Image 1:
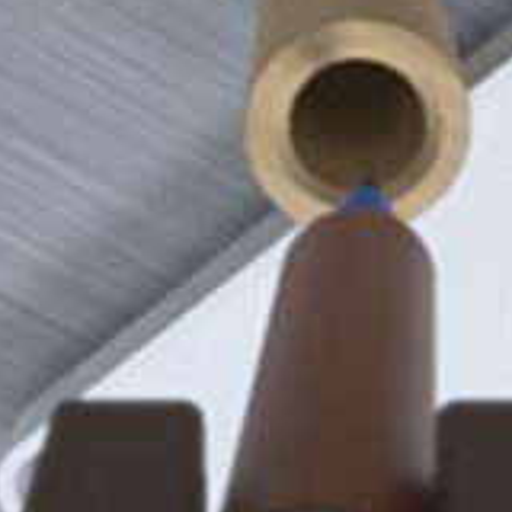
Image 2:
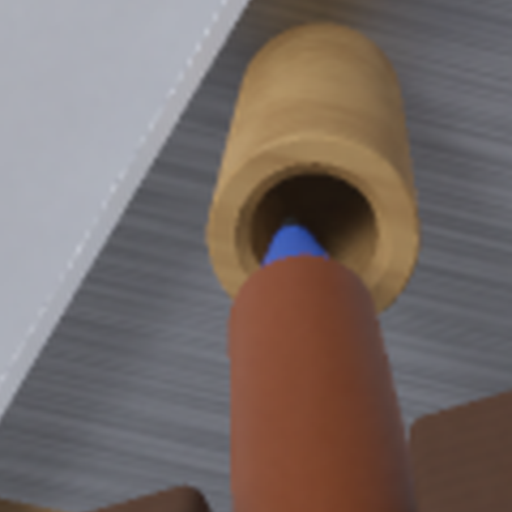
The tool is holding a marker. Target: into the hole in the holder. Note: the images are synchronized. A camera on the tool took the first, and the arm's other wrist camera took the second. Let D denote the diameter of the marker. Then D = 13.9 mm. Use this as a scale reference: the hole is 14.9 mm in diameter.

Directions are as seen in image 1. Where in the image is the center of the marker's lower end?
(370, 183)
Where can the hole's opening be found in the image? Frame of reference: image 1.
(357, 130)
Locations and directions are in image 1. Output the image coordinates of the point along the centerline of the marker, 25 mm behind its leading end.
(359, 271)
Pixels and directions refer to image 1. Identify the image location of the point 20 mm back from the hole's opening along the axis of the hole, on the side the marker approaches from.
(362, 197)
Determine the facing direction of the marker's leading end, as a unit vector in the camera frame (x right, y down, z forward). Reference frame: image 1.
[0.07, -0.37, 0.92]
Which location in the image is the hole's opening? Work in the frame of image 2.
(313, 239)
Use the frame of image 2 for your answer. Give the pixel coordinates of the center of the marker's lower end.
(290, 222)
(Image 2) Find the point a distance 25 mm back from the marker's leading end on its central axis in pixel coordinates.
(301, 313)
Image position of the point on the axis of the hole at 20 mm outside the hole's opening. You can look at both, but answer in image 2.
(310, 306)
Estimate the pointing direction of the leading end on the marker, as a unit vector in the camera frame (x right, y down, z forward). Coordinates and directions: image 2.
[-0.08, -0.42, 0.91]
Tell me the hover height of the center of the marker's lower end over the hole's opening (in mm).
4.7
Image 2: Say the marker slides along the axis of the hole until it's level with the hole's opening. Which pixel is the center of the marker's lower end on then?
(291, 208)
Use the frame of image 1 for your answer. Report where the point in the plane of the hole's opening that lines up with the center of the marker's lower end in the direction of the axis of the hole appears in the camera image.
(368, 168)
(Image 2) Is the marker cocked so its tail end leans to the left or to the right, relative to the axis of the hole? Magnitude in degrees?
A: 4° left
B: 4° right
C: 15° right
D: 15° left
B
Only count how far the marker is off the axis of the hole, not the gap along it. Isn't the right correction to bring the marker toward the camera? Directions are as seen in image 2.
No
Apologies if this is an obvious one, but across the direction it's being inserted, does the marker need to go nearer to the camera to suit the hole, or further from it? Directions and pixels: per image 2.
further
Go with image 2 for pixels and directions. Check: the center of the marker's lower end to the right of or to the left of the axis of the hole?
left
